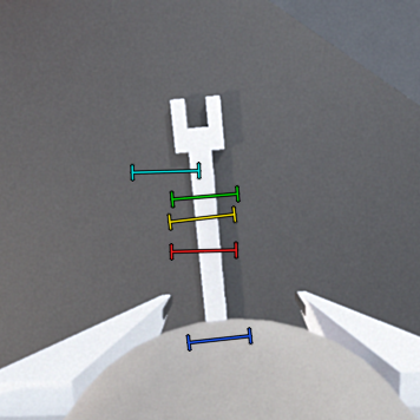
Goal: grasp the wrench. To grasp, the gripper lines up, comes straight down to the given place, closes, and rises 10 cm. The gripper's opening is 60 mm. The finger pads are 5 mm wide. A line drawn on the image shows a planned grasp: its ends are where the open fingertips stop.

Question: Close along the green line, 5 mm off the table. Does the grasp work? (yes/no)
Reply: yes
